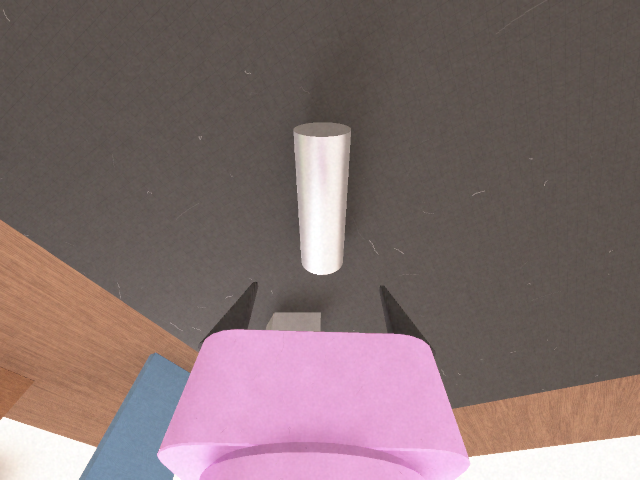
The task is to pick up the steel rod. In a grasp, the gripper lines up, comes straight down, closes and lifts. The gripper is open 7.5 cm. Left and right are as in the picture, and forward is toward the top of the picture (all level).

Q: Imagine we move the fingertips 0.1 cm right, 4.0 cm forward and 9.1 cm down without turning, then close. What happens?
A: It swings in the fingers, since they grip too far from its center of mass.

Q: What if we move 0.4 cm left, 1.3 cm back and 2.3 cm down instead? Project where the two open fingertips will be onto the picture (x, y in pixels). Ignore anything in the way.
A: (261, 274) and (365, 277)

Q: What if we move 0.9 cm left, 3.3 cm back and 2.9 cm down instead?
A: (259, 287) and (355, 289)
